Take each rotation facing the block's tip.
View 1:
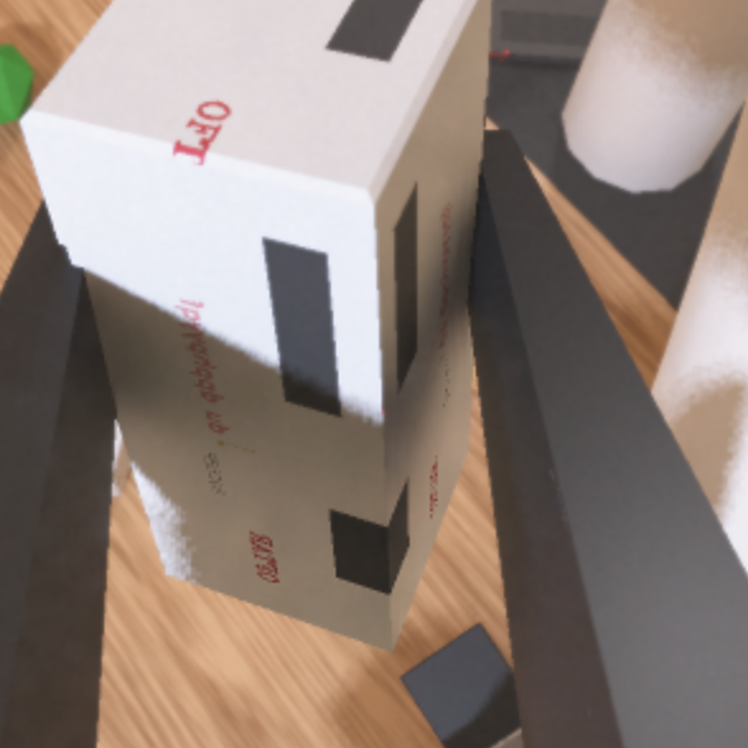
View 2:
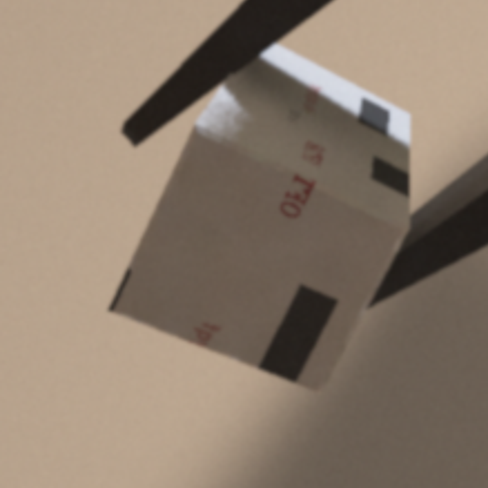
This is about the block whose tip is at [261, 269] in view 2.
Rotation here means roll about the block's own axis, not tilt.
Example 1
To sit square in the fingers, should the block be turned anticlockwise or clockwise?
clockwise
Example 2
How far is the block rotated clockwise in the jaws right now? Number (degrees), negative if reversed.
-24
